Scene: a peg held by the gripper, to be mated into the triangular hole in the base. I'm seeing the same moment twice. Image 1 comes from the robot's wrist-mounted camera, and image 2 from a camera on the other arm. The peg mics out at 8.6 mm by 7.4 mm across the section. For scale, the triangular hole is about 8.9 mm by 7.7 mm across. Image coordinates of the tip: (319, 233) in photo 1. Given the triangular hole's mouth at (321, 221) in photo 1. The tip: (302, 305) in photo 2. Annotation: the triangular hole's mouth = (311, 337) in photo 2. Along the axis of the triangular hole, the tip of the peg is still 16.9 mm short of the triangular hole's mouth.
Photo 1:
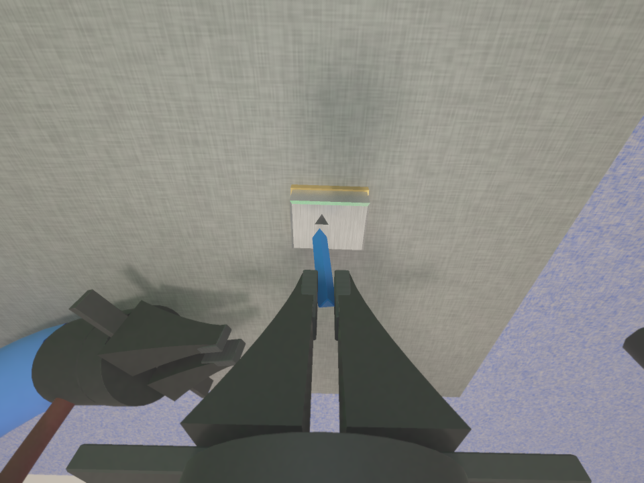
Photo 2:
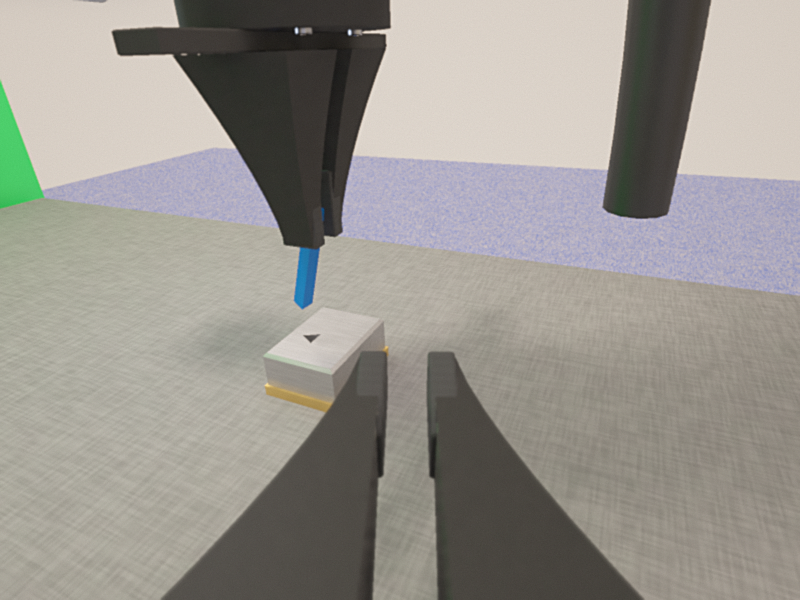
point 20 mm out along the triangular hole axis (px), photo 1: (321, 239)
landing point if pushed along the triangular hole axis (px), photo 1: (320, 218)
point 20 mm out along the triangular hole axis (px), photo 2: (306, 299)
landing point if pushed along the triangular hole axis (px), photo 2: (307, 337)
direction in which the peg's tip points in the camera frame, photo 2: [-0.20, 0.88, 0.43]
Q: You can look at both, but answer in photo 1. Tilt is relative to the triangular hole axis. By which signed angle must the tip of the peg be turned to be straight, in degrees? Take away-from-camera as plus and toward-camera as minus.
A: +11°
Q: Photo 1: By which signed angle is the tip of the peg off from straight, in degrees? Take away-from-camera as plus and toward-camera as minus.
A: -11°
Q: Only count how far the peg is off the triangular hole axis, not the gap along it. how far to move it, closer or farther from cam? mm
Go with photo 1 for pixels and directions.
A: farther, 2 mm
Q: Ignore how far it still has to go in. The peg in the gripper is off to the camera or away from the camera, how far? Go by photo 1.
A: To the camera, 2 mm.
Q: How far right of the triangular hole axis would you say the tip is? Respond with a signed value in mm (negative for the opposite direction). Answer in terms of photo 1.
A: -1
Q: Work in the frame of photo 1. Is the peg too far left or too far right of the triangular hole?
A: left
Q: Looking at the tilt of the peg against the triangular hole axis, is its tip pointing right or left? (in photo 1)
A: left
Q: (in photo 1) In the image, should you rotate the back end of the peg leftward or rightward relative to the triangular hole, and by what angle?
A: Leftward, 7°
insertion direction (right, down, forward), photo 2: [0.03, 0.89, 0.46]
